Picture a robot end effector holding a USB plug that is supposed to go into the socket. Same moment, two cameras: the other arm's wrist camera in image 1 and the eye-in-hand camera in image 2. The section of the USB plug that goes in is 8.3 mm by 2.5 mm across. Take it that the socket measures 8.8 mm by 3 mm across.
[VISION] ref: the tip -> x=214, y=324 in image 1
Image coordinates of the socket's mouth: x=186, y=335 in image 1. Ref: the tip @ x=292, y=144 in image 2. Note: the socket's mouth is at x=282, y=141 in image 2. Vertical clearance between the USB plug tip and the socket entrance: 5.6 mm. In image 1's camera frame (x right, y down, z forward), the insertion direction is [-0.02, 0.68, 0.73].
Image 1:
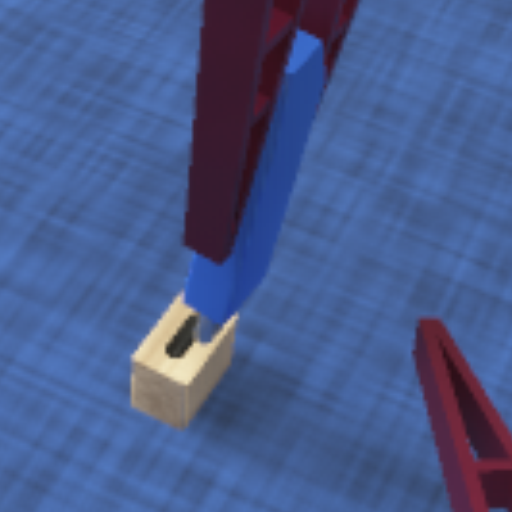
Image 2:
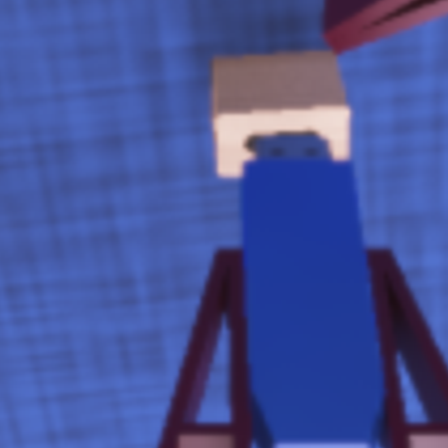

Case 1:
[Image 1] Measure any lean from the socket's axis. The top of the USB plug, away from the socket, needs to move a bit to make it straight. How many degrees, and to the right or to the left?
6° to the left
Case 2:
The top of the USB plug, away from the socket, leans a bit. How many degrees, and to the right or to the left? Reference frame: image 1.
6° to the right
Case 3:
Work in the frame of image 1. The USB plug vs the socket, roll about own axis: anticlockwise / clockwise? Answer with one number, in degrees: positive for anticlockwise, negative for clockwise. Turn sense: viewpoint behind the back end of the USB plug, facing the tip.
-2
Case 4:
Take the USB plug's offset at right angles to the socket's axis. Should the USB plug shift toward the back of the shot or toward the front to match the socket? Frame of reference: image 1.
Toward the back
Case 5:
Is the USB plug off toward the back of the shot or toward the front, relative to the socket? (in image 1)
Toward the front
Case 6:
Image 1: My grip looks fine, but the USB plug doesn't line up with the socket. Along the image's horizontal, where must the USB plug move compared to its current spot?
To the left of it.
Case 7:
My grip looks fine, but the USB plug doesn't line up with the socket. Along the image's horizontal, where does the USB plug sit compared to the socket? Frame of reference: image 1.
To the right of it.
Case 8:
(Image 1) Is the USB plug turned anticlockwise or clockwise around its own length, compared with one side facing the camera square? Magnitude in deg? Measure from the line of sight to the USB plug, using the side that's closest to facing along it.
clockwise, 19 degrees
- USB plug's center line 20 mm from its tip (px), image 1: x=243, y=221
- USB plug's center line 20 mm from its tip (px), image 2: x=302, y=260
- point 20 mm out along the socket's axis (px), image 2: x=303, y=264
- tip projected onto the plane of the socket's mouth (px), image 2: x=286, y=112
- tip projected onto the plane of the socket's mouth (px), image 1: x=211, y=350
